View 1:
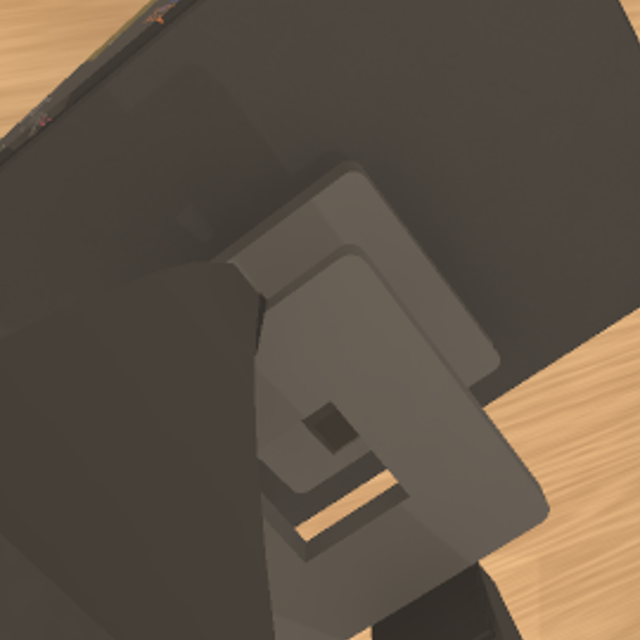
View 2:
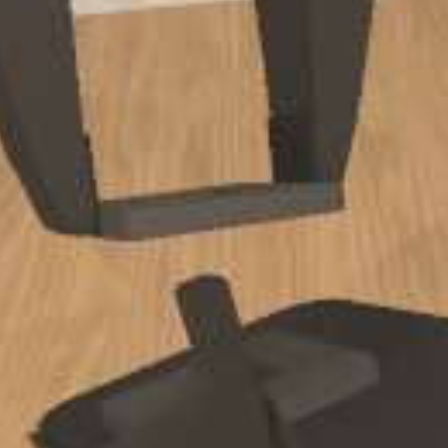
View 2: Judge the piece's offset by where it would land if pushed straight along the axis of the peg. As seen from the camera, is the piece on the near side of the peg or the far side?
far
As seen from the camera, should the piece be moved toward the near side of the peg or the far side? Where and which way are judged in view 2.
near
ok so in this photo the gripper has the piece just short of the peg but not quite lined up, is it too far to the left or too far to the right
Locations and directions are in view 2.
too far to the right
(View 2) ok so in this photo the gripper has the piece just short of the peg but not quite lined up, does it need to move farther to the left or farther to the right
farther to the left
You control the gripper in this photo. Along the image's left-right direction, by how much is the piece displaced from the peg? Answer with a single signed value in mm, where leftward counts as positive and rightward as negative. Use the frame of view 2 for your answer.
-2.5 mm
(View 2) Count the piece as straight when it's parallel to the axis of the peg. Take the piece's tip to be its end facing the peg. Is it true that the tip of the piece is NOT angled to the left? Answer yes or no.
no
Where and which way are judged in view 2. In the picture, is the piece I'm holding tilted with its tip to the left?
Yes
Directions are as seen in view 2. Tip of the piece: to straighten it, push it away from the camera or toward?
Away
